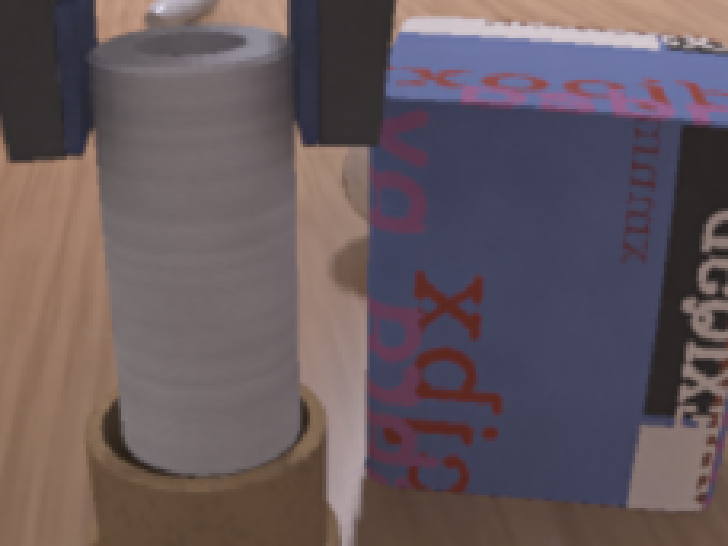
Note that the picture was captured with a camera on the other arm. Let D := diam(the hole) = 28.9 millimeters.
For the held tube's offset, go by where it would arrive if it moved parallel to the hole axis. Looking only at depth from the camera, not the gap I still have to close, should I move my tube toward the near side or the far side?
Toward the far side.
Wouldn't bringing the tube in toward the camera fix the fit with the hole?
No
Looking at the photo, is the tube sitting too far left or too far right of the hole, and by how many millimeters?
Too far right, 0.8 mm
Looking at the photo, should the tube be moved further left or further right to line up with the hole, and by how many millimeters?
Further left, 0.8 mm
